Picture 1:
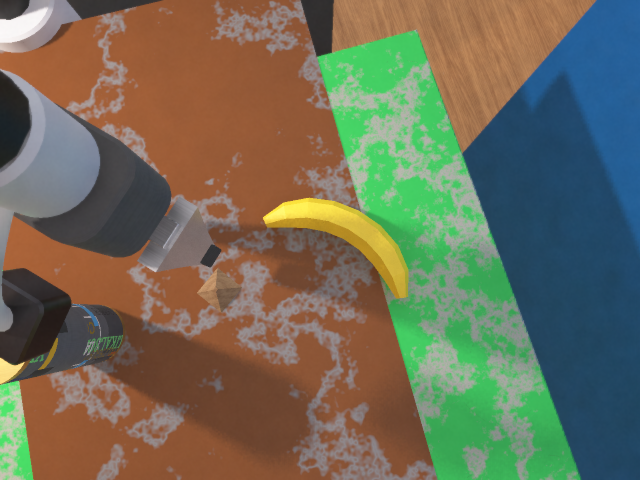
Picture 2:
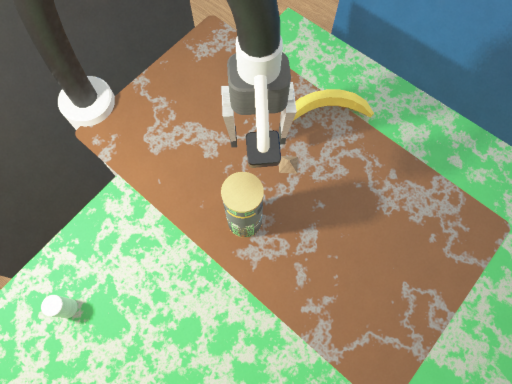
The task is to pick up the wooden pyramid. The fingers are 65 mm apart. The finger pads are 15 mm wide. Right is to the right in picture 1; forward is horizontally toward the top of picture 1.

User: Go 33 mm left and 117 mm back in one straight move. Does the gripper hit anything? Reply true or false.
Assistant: true
